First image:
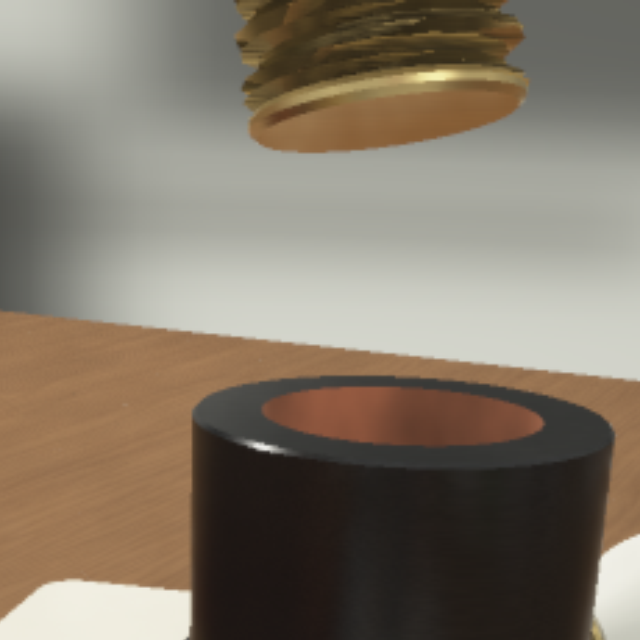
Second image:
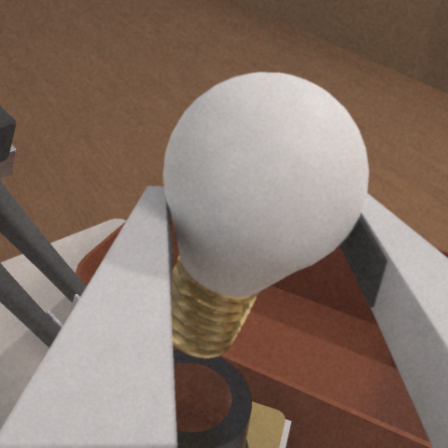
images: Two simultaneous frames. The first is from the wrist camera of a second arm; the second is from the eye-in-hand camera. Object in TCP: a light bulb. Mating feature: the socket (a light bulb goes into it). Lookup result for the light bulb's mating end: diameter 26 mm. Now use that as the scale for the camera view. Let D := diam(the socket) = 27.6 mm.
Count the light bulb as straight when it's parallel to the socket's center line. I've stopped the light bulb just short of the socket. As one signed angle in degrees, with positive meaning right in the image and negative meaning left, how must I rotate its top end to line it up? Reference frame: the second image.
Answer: -14.6°
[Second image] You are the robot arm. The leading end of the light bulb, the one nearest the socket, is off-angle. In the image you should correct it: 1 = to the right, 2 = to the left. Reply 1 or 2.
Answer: 1
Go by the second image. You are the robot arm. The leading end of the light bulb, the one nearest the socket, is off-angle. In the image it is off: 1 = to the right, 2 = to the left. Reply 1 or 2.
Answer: 2
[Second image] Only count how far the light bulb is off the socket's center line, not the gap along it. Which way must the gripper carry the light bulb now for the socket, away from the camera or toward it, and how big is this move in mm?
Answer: Toward the camera, 4.0 mm.
